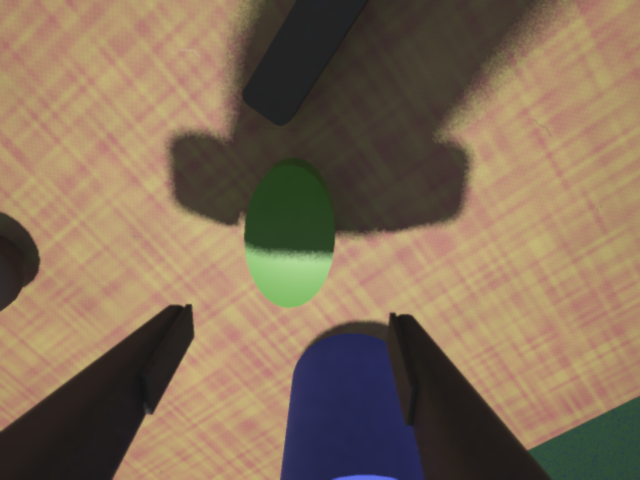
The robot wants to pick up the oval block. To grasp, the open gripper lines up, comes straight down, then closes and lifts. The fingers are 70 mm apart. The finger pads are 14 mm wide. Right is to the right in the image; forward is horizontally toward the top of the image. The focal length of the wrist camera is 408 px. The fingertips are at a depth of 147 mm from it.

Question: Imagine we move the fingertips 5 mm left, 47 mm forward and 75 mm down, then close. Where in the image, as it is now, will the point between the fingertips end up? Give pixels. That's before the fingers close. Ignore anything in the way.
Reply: (290, 159)

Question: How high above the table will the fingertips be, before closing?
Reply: 12 mm

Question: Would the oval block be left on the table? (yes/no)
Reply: yes

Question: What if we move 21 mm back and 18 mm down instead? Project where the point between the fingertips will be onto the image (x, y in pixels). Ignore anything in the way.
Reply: (295, 344)

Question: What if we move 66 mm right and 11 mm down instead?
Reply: (463, 309)

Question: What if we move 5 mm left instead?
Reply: (276, 324)

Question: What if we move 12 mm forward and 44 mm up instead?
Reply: (274, 377)
